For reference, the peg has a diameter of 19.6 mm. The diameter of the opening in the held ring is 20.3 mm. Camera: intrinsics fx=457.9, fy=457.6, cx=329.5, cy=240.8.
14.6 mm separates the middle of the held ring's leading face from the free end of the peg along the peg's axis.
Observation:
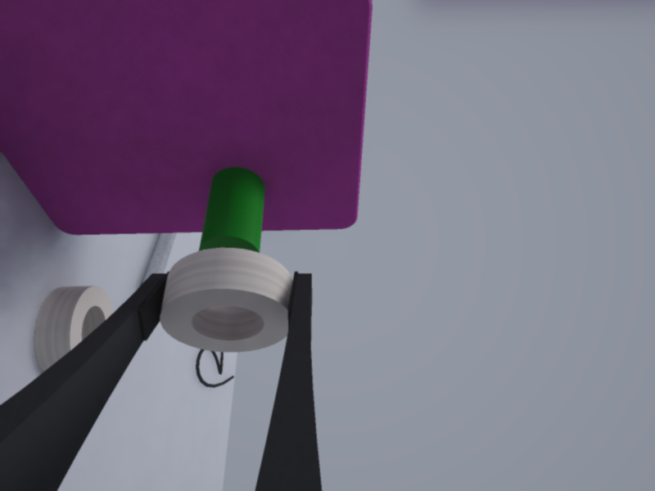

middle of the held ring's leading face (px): [231, 284]
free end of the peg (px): [229, 254]
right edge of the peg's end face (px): [259, 258]
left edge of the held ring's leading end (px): [167, 279]
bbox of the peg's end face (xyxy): [198, 236, 259, 271]
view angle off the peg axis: 54°
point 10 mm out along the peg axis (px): [226, 280]
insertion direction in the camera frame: [-0.03, -0.78, 0.62]
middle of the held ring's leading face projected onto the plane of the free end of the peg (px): [236, 246]
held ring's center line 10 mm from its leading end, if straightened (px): [228, 313]

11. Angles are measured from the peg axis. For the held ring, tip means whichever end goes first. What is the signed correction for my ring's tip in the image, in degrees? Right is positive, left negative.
2°

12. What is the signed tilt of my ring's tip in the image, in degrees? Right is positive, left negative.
-2°

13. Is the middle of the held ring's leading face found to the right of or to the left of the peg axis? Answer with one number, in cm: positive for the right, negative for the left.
+0.19

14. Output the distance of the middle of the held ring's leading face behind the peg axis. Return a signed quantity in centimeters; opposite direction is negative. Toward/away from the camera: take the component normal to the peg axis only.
-0.50

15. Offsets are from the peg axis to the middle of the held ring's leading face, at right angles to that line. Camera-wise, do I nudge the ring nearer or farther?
farther

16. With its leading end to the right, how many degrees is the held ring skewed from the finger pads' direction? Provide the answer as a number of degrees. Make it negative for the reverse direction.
-3
